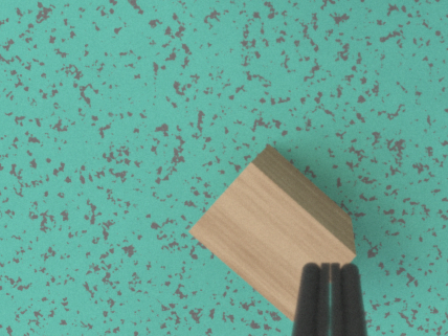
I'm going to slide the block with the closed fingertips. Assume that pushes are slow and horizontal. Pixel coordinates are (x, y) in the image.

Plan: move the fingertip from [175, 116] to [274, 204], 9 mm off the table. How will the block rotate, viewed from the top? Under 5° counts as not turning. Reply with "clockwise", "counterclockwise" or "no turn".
no turn
